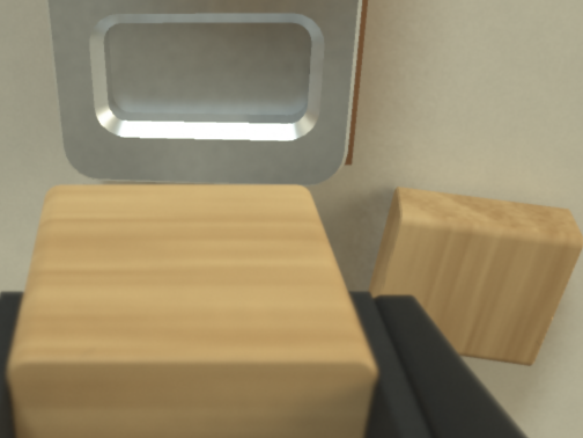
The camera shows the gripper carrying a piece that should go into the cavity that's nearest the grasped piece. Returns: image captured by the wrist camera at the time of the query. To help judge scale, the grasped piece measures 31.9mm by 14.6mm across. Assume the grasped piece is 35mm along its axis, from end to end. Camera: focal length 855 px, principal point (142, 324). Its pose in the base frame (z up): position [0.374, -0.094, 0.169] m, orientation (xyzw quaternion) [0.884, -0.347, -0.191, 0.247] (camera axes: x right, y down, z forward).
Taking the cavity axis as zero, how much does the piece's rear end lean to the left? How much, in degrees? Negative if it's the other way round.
-9

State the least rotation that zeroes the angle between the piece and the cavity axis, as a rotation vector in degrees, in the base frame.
[-6, -8, 0]

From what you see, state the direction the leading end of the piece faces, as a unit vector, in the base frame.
[-0.13, 0.10, -0.99]

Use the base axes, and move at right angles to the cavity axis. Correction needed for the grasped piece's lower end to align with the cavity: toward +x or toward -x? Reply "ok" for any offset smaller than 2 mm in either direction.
ok

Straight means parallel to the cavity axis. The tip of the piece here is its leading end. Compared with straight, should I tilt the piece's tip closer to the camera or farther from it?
Closer to the camera.

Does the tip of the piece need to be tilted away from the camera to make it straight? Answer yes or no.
no

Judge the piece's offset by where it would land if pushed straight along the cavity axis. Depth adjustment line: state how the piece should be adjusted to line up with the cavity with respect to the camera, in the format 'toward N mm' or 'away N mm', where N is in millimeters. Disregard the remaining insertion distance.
toward 2.7 mm

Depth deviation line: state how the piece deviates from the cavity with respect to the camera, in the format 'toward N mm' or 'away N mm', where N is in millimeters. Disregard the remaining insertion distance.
away 2.7 mm

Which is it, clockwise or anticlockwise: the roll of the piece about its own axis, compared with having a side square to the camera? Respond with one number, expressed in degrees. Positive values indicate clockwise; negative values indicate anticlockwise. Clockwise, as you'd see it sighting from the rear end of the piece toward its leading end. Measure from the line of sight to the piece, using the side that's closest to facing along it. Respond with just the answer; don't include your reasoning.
5

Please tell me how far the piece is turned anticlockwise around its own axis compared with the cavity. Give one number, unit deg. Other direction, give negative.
-3

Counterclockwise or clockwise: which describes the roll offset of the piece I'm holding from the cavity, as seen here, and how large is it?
Clockwise, 3°.
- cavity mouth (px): (204, 78)
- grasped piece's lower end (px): (177, 238)
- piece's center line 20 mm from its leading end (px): (183, 330)
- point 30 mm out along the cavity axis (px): (181, 152)
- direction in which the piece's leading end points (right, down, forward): [0.00, -0.56, 0.83]
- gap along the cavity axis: 47.9 mm
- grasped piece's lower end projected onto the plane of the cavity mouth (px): (215, 98)
